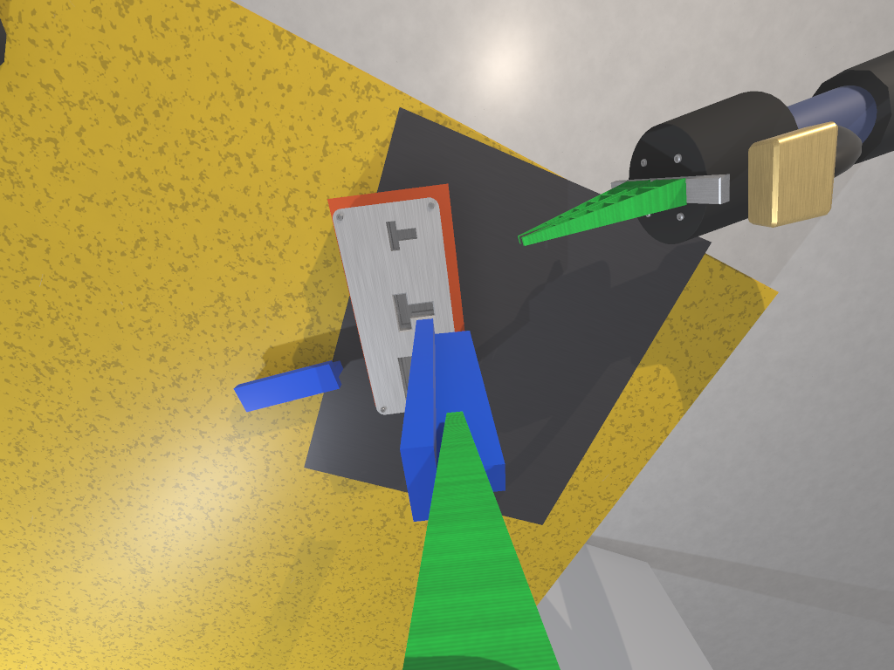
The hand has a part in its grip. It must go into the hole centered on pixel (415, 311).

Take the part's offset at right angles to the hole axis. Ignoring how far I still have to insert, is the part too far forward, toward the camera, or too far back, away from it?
It's too far forward.

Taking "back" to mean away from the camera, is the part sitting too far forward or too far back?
too far forward

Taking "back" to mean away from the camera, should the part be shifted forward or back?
back

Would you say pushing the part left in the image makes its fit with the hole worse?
No

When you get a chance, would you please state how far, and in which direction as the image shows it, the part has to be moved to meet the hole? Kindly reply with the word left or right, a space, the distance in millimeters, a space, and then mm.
left 21.4 mm

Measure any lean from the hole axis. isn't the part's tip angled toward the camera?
yes

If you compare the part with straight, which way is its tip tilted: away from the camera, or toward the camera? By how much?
Toward the camera, 3 degrees
